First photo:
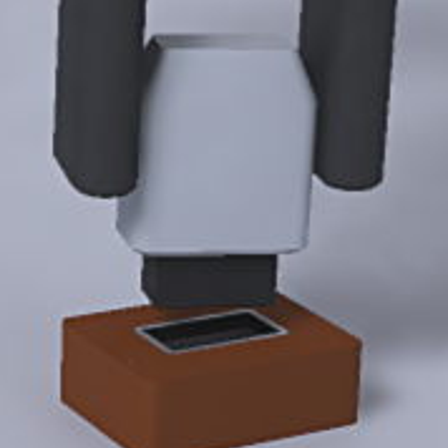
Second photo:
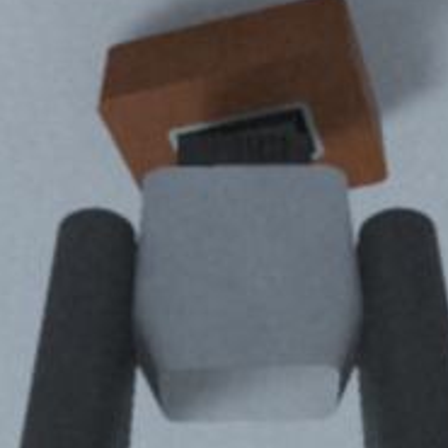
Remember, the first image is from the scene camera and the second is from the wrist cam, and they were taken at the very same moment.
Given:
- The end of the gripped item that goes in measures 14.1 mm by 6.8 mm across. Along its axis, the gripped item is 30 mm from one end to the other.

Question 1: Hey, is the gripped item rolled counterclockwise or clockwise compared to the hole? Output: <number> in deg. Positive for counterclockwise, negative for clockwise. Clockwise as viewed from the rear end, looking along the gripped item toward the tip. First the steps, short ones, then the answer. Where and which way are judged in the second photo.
Across its tip, its midline runs from (178, 156) to (308, 155)
Matched to the hole, that would run from (182, 170) to (306, 141)
So it's rolled about 17° clockwise
=> -17
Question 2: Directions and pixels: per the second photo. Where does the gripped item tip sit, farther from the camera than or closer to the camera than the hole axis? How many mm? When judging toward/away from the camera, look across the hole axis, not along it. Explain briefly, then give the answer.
The second photo: tip at (243, 156), hole at (246, 143)
The first photo: tip at (207, 298), hole at (211, 331)
Let g be the gap along the axis, d the offset away from the second photo's camera, and s the offset to the right in the second photo
s ≈ -0.3 mm
In the second photo it looks 1.4 mm out along the axis: 0.69 g + 0.72 d = 1.4
In the first photo it looks 3.7 mm out along the axis: 0.93 g - 0.34 d + 0.09 s = 3.7
Solving: g = 3.5 mm, d = -1.4 mm
=> Closer, 1.4 mm
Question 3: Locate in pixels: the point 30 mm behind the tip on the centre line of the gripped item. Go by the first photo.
(223, 41)
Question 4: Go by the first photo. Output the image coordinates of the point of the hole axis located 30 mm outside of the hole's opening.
(223, 77)
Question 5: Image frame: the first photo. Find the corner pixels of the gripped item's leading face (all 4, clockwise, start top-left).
(140, 289), (258, 287), (275, 306), (153, 309)
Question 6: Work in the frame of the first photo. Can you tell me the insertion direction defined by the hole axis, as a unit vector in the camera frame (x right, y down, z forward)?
[-0.03, 0.96, 0.26]
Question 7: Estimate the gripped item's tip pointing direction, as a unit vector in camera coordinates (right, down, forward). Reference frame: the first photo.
[-0.05, 0.97, 0.23]
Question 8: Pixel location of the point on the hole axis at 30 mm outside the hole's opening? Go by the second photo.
(244, 374)
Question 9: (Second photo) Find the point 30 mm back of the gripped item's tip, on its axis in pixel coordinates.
(249, 394)
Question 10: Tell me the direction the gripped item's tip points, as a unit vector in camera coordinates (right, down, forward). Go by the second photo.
[-0.02, -0.62, 0.78]
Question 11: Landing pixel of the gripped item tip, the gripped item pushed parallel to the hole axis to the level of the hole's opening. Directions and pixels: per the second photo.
(244, 134)
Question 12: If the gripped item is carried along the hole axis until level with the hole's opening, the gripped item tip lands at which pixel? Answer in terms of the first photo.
(205, 326)
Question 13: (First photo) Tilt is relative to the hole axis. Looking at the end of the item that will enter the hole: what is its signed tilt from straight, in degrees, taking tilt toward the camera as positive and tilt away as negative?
2°
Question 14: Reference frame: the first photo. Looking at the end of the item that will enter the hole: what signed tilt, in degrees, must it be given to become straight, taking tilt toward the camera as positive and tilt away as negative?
-2°
